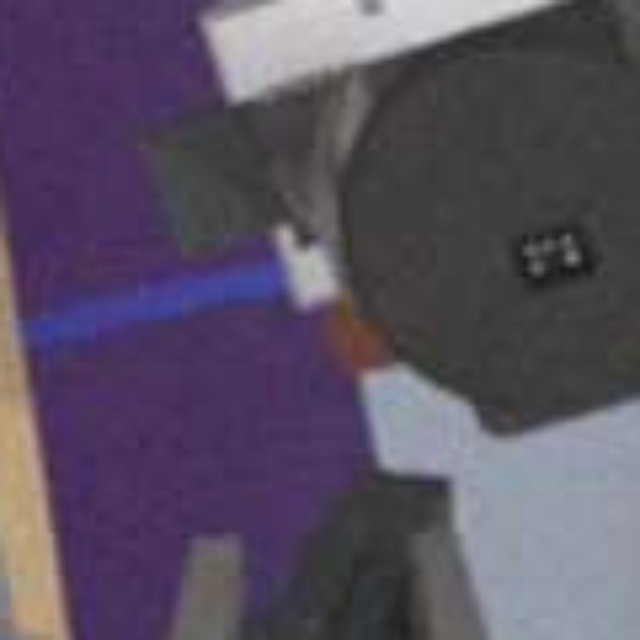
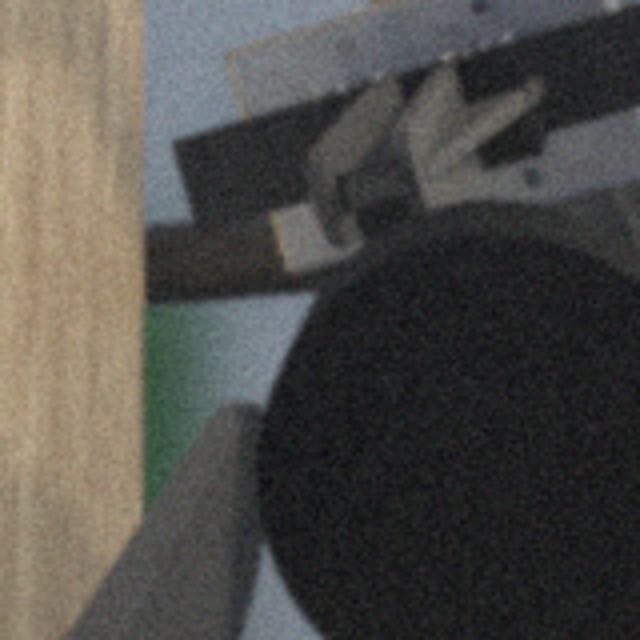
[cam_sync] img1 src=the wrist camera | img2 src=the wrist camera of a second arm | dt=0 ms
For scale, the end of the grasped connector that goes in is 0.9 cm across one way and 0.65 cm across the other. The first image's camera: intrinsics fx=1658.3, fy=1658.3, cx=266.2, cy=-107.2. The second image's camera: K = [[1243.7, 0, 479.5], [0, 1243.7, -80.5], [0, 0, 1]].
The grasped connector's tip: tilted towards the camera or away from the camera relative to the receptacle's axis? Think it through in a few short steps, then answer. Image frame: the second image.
Tip at [387, 221]
20 mm back along its center line: [374, 193]
If it were straight, that would be at [397, 191]
The difference has a component of 4.8 px away from the camera
At about 5.94 px/mm, that's 4.8 / 5.94 = 0.8 mm
Its tail end leans asin(0.8 / 20) = 2° that way, so its tip points towards the camera
So: towards

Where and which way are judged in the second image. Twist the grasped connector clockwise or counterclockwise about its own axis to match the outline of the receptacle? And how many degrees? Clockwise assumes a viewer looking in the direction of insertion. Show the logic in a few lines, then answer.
Across its tip, its midline runs from [359, 231] to [415, 211]
Matched to the receptacle, that would run from [358, 222] to [417, 219]
So it's rolled about 16° clockwise
So: counterclockwise, 16°

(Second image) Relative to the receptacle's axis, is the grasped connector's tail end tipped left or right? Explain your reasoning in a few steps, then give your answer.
Tip at [387, 221]
20 mm back along its center line: [374, 193]
If it were straight, that would be at [397, 191]
The difference has a component of 22.6 px left
At about 5.95 px/mm, that's 22.6 / 5.95 = 3.8 mm
Its tail end leans asin(3.8 / 20) = 11° that way, so its tip points right
So: left

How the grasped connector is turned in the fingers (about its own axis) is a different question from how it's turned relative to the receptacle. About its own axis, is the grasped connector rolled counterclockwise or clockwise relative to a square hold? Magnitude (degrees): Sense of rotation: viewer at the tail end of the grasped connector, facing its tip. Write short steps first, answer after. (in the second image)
Across its tip, its midline runs from [359, 231] to [415, 211]
Square in the fingers, that would run from [359, 231] to [415, 210]
So it's rolled about 1° counterclockwise
So: counterclockwise, 1°
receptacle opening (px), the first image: [553, 257]
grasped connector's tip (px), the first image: [401, 507]
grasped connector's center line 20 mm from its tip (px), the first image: [341, 626]
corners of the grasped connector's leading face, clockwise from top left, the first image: [348, 465], [453, 474], [455, 549], [351, 539]
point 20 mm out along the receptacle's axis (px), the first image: [565, 305]
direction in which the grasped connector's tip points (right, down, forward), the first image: [0.30, -0.08, 0.95]
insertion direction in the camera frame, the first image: [0.11, -0.03, 0.99]
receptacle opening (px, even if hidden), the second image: [508, 367]
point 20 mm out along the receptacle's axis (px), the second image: [506, 308]
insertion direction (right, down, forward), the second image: [-0.01, 0.00, -1.00]
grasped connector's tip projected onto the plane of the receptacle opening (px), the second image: [344, 351]
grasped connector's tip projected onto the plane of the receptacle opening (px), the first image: [415, 315]
